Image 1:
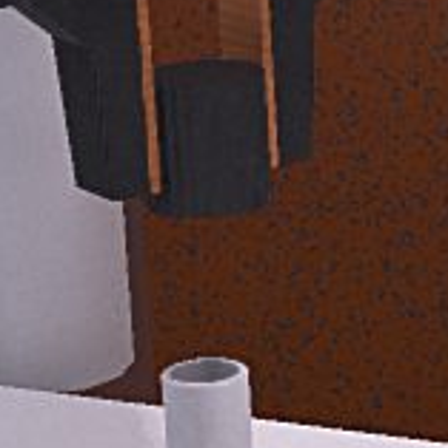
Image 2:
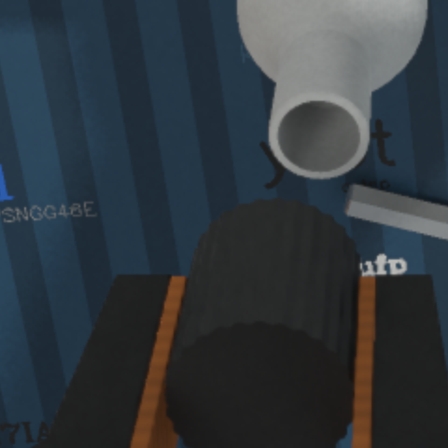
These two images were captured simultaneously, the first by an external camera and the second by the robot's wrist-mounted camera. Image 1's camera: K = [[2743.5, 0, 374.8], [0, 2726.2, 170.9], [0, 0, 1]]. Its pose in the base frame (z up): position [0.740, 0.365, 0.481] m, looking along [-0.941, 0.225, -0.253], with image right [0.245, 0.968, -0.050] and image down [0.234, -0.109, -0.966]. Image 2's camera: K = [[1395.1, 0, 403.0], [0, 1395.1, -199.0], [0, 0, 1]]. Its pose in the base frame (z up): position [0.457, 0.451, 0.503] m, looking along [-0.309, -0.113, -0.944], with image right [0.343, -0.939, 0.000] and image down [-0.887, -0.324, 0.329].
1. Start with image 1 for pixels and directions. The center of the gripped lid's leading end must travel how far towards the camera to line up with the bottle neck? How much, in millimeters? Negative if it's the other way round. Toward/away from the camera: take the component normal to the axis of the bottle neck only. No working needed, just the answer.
1.9

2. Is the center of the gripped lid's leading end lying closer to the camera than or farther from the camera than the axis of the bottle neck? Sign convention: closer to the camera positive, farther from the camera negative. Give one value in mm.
-1.9

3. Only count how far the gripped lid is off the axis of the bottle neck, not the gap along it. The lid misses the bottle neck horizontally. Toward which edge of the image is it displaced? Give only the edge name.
right

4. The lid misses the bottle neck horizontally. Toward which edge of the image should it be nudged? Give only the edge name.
left

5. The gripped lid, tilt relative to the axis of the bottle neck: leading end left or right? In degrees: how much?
0 deg

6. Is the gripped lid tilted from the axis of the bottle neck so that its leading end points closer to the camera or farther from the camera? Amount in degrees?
0 deg
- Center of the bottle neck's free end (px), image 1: (204, 371)
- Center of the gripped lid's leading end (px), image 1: (209, 201)
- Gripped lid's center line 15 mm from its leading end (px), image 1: (203, 101)
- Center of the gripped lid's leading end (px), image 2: (277, 269)
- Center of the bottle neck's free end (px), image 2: (318, 136)
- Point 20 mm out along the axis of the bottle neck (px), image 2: (308, 236)
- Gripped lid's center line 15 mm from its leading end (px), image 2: (264, 368)
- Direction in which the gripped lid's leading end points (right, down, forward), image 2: [0.00, -0.33, 0.94]
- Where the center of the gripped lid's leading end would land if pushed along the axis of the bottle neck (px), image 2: (294, 139)
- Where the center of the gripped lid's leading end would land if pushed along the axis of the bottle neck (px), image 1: (221, 366)

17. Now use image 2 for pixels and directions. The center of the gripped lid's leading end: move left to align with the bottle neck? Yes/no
No
